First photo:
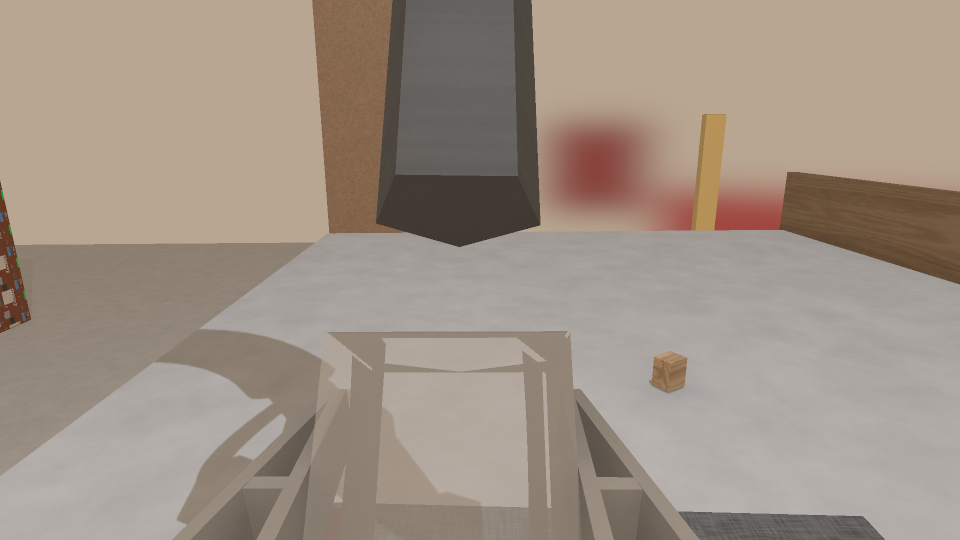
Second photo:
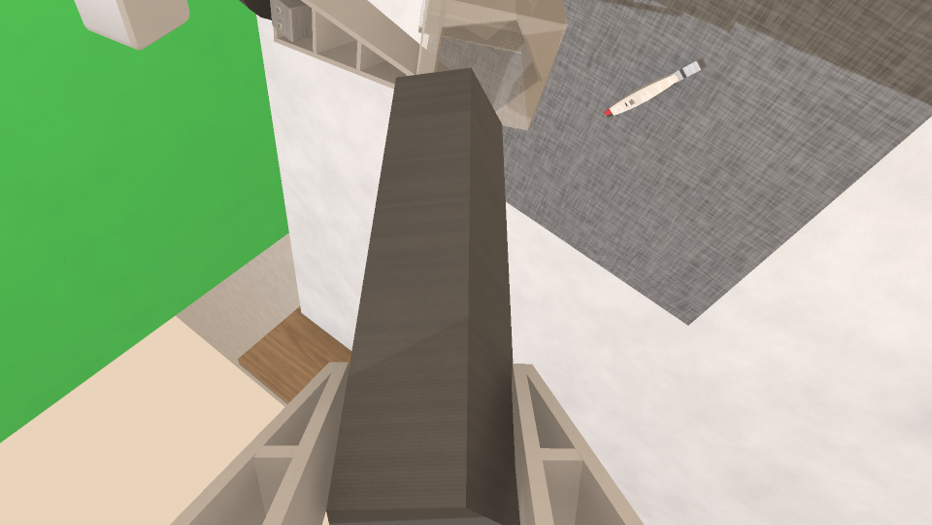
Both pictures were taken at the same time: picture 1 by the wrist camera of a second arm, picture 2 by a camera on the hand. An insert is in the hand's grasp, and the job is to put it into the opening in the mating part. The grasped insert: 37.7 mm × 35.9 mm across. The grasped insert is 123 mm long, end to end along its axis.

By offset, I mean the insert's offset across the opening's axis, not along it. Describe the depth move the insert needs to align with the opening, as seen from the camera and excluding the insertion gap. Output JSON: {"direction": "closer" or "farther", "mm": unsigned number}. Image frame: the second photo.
{"direction": "farther", "mm": 1.5}
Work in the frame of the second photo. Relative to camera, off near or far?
Near
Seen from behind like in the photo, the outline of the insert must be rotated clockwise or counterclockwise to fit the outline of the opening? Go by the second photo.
clockwise
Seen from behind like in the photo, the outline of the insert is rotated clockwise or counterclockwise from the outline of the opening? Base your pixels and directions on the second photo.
counterclockwise
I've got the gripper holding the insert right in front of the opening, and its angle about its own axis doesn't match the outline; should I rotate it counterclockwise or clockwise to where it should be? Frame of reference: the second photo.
Rotate it 3° clockwise.
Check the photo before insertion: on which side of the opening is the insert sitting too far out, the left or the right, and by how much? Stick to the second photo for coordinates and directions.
The left, 14.0 mm
